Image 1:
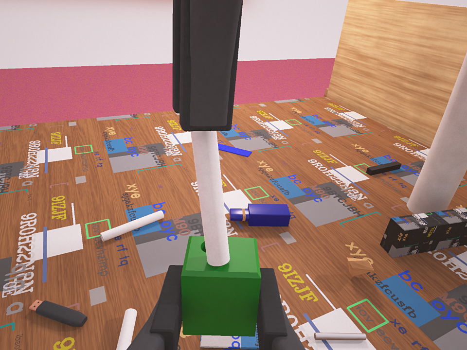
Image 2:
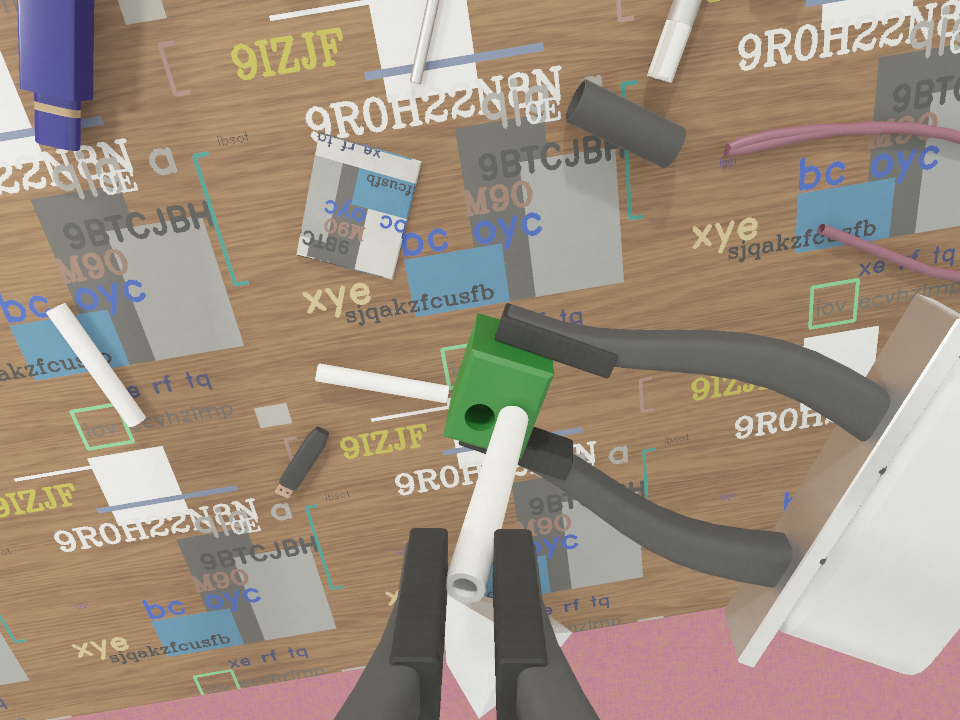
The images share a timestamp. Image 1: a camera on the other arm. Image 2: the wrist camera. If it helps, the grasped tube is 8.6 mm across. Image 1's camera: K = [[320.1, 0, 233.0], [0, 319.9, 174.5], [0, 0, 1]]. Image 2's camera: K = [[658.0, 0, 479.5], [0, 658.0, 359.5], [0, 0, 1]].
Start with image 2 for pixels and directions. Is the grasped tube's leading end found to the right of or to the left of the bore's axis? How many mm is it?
right, 9.6 mm
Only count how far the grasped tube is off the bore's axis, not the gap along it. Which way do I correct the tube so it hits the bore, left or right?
left
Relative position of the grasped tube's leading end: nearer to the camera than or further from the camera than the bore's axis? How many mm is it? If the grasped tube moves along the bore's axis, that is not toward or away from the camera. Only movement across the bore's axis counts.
nearer, 0.8 mm
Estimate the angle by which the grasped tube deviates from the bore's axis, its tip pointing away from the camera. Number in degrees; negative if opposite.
-5.5
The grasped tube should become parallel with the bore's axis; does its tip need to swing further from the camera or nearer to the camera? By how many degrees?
further, 5.5 degrees
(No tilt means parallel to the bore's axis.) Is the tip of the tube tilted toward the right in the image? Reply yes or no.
yes
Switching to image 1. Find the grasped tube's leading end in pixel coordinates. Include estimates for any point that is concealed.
[218, 259]
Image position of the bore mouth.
[211, 246]
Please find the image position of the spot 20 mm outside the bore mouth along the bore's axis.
[212, 203]
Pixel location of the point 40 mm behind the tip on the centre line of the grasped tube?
[206, 158]
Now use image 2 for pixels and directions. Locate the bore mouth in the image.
[479, 417]
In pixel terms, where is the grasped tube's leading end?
[513, 418]
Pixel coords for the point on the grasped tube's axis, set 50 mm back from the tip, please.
[477, 542]
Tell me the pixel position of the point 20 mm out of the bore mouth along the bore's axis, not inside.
[476, 454]
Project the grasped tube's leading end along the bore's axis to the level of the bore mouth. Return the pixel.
[513, 417]
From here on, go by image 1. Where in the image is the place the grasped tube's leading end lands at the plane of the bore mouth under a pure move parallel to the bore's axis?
[218, 261]
